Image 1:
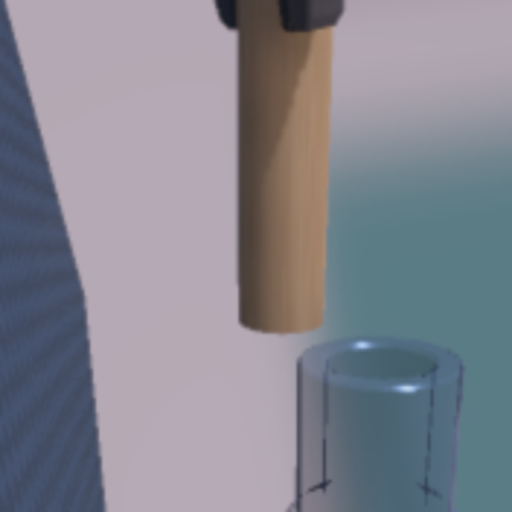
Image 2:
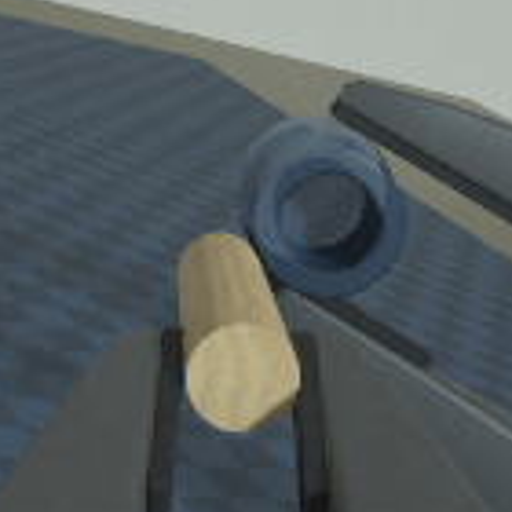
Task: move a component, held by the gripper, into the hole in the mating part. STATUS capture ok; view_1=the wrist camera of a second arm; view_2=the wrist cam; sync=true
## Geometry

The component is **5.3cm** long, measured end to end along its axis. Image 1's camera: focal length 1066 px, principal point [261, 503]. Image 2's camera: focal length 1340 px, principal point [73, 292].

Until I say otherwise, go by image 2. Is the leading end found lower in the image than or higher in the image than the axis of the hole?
lower
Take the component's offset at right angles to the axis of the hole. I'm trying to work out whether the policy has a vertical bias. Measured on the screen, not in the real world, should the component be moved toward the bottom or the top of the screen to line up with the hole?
Top
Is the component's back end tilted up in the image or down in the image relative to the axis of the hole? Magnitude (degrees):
0°
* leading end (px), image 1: [280, 320]
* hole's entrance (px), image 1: [380, 359]
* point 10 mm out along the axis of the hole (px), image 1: [383, 283]
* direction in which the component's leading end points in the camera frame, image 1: [-0.01, 0.89, 0.46]
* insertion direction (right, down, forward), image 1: [0.01, 0.90, 0.43]
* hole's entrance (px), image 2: [329, 224]
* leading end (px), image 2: [218, 273]
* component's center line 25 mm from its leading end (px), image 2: [228, 315]
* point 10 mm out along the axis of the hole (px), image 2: [336, 237]
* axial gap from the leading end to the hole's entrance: 2.1 mm
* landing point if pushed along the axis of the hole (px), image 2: [218, 270]
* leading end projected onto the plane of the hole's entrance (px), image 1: [280, 335]
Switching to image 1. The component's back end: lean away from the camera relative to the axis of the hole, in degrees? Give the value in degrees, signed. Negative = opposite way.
-2
